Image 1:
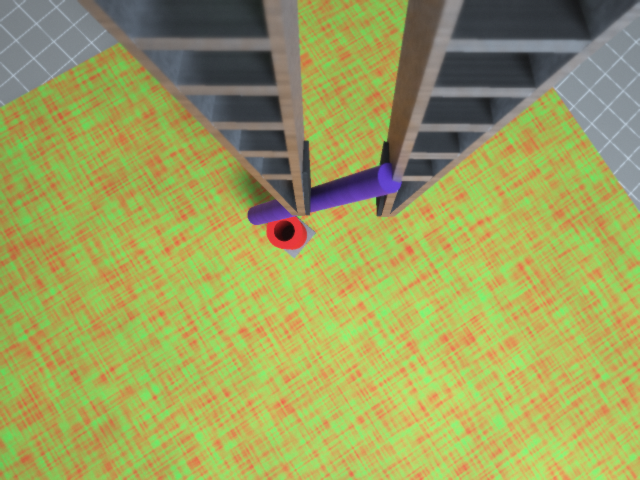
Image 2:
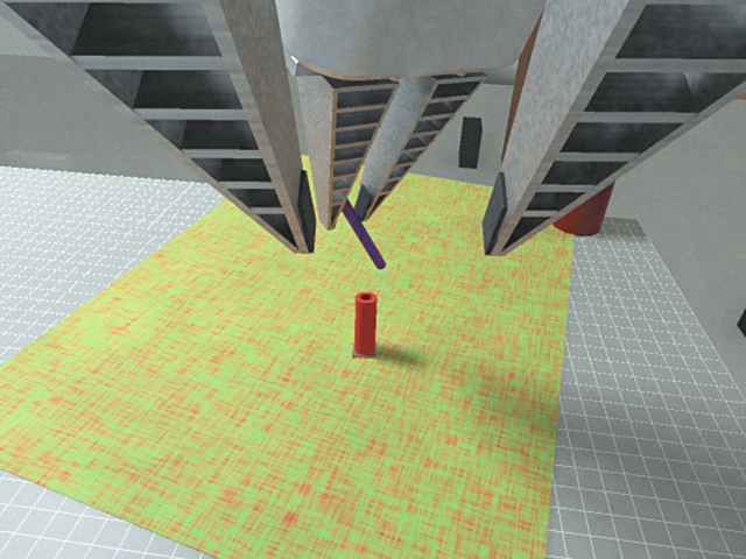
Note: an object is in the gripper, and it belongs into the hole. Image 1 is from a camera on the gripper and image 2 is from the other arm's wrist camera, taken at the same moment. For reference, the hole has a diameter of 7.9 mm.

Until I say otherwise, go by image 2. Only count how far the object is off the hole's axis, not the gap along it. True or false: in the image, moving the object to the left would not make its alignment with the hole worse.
True
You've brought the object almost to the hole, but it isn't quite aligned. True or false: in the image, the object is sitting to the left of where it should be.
False
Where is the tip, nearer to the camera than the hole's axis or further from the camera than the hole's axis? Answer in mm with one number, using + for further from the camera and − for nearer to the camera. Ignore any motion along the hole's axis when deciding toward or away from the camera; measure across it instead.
1.4
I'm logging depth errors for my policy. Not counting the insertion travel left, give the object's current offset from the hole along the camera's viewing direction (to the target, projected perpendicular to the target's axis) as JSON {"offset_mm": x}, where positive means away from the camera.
{"offset_mm": 1.4}
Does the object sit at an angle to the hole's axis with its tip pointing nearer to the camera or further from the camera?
further
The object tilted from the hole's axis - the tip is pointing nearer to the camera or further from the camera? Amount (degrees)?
further, 24.1°
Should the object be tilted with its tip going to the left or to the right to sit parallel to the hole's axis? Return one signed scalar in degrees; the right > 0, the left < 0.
-23.0
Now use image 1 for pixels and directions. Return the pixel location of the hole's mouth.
(284, 230)
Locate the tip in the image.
(256, 215)
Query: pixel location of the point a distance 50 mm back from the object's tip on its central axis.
(341, 191)
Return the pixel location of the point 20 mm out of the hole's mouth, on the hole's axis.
(278, 228)
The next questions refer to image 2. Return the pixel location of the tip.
(381, 265)
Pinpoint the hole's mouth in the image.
(366, 297)
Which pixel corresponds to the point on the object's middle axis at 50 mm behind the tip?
(346, 207)
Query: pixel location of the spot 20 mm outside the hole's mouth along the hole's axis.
(367, 267)
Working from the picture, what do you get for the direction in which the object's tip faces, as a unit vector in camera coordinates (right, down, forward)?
[0.37, 0.57, 0.73]
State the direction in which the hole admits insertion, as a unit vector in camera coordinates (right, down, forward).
[-0.03, 0.88, 0.48]
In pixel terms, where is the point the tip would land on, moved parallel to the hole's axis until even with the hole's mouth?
(379, 296)
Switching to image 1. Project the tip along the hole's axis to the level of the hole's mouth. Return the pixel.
(265, 220)
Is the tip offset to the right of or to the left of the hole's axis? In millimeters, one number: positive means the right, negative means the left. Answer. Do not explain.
-7.2
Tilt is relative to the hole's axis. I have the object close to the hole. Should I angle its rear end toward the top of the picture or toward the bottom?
Bottom
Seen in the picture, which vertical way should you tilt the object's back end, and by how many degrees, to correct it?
Down, 2.7°
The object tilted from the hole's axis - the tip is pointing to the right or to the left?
left
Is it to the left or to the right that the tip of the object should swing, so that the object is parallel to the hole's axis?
right
